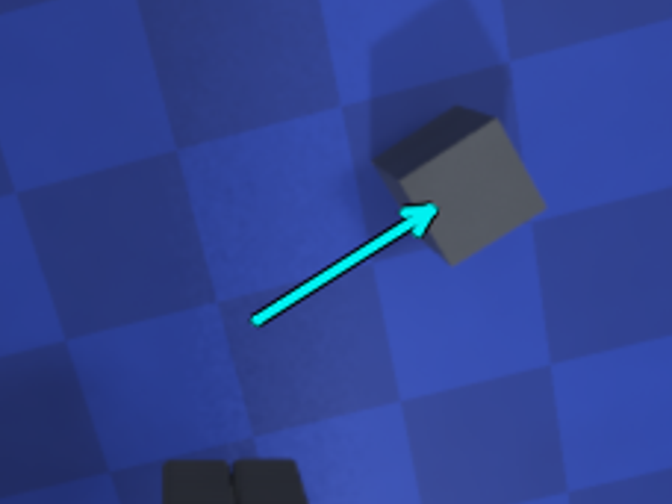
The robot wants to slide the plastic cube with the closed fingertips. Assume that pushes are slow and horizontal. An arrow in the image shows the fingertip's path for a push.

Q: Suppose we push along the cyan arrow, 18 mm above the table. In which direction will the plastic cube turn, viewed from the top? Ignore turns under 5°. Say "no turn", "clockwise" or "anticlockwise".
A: no turn

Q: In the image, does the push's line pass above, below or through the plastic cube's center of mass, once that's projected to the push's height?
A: Through it

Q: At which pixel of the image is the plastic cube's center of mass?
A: (454, 183)

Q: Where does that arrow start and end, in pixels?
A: From (256, 320) to (431, 209)
